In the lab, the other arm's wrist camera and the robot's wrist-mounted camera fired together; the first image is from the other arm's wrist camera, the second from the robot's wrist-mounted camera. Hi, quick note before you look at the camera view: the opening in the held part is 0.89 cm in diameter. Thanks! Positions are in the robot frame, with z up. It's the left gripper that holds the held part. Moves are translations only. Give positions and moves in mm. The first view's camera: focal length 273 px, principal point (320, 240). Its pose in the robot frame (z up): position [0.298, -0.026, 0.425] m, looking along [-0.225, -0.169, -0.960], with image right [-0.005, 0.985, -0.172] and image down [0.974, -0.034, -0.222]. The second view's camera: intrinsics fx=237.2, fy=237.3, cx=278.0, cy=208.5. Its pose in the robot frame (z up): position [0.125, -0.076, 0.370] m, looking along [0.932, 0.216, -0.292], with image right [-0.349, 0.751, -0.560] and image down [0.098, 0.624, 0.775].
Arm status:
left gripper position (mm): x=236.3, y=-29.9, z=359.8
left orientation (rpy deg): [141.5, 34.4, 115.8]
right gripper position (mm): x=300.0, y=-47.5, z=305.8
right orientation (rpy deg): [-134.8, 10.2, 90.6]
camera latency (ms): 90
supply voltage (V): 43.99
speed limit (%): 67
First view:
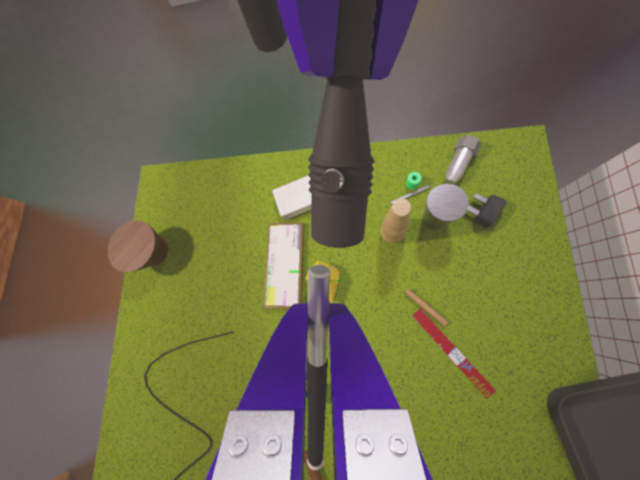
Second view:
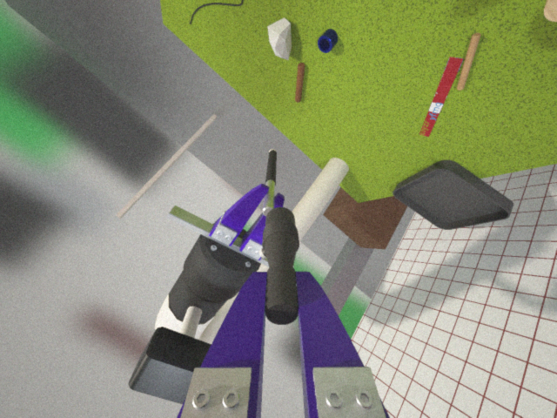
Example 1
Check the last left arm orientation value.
[141.5, 34.4, 115.8]

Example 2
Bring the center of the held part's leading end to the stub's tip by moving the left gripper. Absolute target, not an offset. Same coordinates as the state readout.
x=248.5, y=-37.0, z=358.1
